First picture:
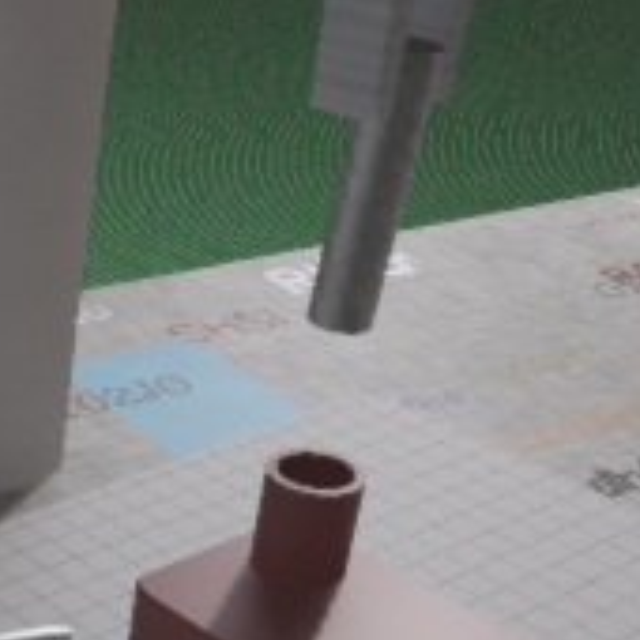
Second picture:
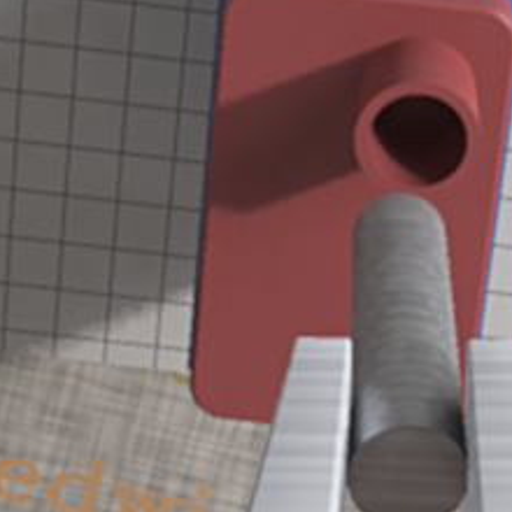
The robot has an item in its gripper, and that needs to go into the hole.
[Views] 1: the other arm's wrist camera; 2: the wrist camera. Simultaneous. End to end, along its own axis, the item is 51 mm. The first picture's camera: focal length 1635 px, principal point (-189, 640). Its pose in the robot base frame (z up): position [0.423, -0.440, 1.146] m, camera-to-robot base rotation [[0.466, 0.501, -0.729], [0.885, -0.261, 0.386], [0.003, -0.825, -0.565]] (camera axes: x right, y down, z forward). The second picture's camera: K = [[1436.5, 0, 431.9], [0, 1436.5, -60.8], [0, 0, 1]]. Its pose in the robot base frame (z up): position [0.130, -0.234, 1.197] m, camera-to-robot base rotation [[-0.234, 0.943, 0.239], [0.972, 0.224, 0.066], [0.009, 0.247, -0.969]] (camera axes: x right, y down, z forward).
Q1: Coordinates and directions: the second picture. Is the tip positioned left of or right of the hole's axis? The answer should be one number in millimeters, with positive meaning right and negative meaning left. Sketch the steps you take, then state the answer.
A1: Tip at (398, 235), hole at (417, 141)
Gap along the axis ≈ 32.9 mm
Pushed straight in, it lands at (401, 140)
Its miss has a component of 16.0 px left
Scale that way ≈ 6.42 px/mm
Offset = 16.0 / 6.42 = 2.5 mm
Answer: -2.5
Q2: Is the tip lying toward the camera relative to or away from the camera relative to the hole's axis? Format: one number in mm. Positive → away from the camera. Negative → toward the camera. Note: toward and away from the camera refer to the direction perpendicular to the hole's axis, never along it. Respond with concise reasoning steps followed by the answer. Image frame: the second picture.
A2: The second picture: tip at (398, 235), hole at (417, 141)
The first picture: tip at (339, 321), hole at (316, 470)
Let g be the gap along the axis, d the offset away from the second picture's camera, and s the offset to the right in the second picture
s ≈ -2.5 mm
In the second picture it looks 12.4 mm out along the axis: 0.38 g + 0.93 d + 0.01 s = 12.4
In the first picture it looks 28.3 mm out along the axis: 0.89 g - 0.23 d + 0.39 s = 28.3
Solving: g = 32.9 mm, d = -0.1 mm
Answer: -0.1
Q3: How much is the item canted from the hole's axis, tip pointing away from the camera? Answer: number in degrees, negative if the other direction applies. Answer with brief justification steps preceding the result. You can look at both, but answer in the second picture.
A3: If it were straight, the item would be seen about 26° from end-on
It's seen about 28° from end-on
Its tail end leans 28 - 26 = 2° away from the camera, so its tip points toward the camera
Answer: -2
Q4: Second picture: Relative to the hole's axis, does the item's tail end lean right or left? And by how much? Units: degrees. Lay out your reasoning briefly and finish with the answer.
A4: Tip at (398, 235)
50 mm back along its center line: (408, 472)
If it were straight, that would be at (391, 458)
The difference has a component of 16.6 px right
At about 10.0 px/mm, that's 16.6 / 10.0 = 1.7 mm
Its tail end leans asin(1.7 / 50) = 2° that way, so its tip points left
Answer: right, 2°
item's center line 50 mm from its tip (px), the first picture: (406, 49)
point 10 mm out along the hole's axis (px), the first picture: (325, 426)
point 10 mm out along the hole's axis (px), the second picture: (417, 166)
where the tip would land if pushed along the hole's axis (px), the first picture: (308, 474)
